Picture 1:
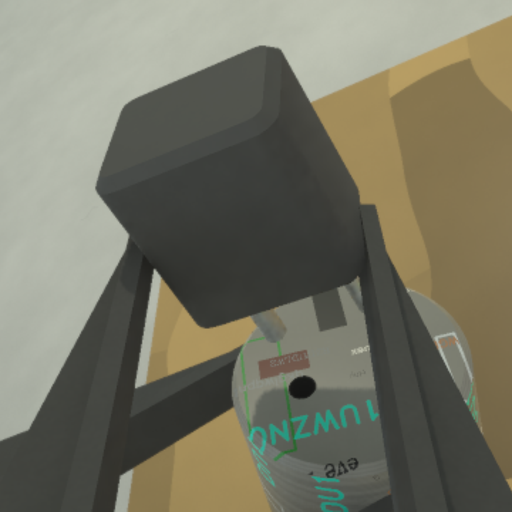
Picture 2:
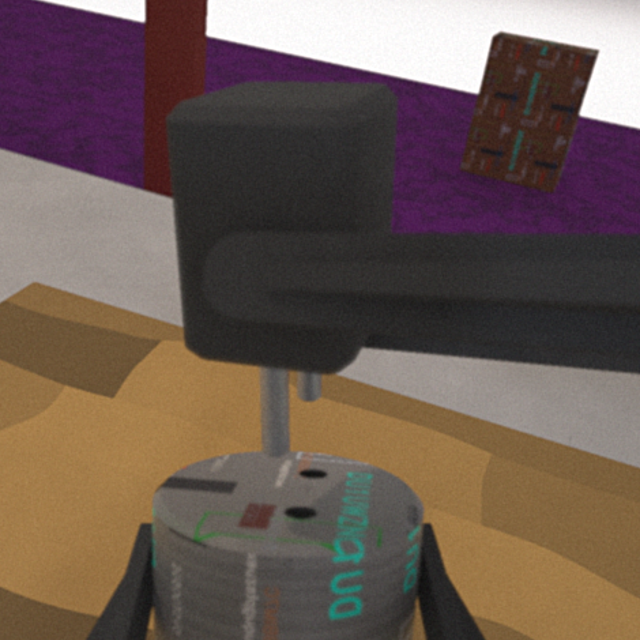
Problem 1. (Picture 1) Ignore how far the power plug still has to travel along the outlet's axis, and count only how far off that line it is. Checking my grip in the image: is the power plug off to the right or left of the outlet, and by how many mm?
Left, 2.5 mm
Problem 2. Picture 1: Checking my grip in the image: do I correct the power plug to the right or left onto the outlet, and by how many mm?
Right, 2.5 mm
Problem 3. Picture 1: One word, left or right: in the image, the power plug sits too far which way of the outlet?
left
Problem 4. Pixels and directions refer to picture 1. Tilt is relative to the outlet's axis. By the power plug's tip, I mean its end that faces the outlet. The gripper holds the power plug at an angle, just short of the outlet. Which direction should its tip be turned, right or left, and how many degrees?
Left, 14 degrees
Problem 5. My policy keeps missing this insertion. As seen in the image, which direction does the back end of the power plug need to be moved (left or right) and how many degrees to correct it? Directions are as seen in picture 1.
Right, 14 degrees
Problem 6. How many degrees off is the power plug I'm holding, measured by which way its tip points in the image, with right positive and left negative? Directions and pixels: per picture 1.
14°
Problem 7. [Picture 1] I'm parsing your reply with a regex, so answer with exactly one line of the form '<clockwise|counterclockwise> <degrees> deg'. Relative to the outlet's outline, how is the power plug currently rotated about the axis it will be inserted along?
clockwise 9 deg
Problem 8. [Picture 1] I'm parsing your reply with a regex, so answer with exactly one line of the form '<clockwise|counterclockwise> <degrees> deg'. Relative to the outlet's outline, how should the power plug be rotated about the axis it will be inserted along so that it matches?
counterclockwise 9 deg
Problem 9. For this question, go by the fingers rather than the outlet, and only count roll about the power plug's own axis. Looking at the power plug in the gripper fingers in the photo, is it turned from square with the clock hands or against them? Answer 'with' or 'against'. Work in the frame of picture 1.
with
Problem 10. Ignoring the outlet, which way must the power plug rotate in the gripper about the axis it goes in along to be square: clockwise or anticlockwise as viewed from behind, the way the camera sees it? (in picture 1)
anticlockwise
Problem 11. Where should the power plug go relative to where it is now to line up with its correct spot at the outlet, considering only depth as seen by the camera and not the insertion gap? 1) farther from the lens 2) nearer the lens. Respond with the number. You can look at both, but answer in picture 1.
2
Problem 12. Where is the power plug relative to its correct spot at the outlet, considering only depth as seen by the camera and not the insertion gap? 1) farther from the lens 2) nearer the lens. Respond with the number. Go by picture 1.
1
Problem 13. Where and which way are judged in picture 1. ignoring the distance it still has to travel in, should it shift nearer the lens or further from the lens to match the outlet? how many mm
nearer the lens, 2.6 mm
